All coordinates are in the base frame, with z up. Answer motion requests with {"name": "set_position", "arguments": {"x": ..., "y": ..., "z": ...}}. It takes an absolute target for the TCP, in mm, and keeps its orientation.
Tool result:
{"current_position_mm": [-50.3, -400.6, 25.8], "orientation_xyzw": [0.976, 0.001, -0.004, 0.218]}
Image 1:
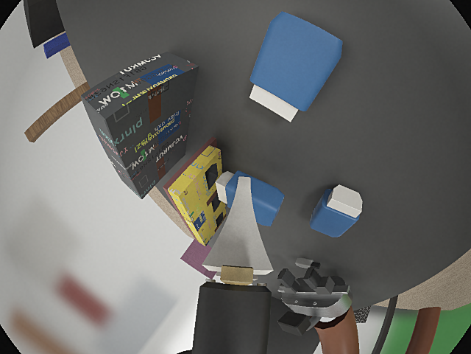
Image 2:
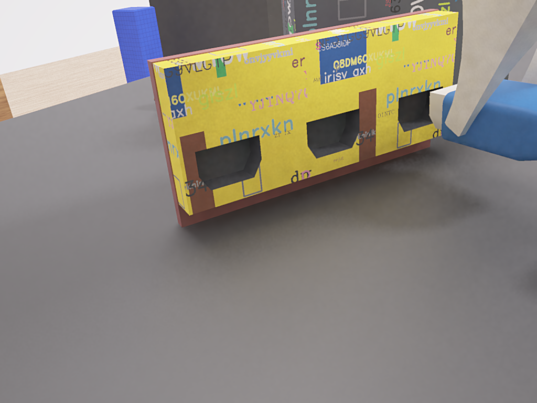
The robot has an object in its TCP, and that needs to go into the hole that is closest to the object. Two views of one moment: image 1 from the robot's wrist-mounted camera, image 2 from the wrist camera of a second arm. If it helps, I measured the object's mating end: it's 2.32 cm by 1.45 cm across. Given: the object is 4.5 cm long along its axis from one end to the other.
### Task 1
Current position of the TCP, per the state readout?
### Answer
[-50.3, -400.6, 25.8]
